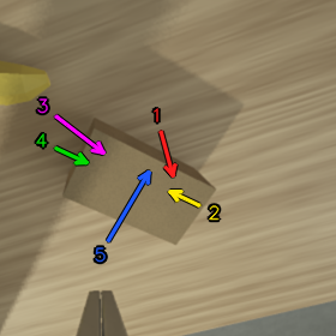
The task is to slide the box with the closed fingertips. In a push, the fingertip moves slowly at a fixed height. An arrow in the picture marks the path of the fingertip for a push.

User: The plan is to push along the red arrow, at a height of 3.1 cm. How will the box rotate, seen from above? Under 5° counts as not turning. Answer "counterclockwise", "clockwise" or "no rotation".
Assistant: clockwise
